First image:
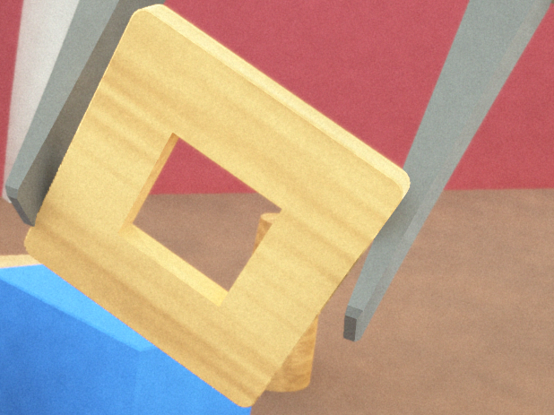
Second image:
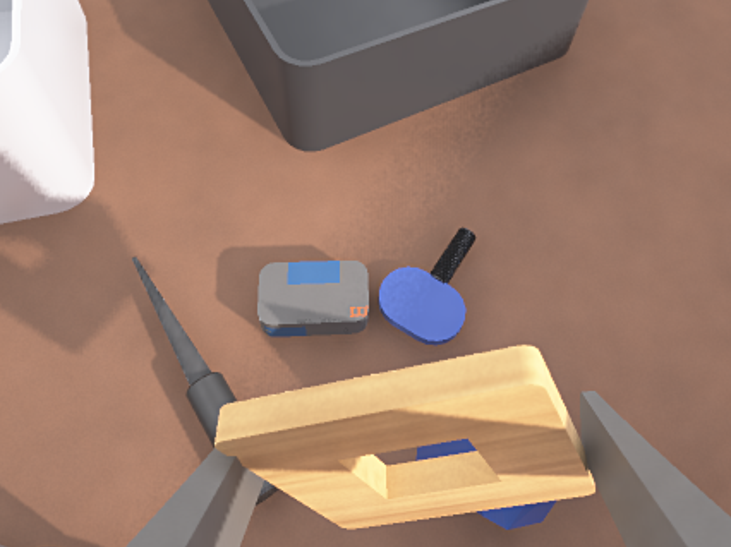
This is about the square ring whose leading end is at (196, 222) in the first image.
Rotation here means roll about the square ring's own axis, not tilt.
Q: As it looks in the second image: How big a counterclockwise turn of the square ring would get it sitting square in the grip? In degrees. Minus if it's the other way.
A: -18
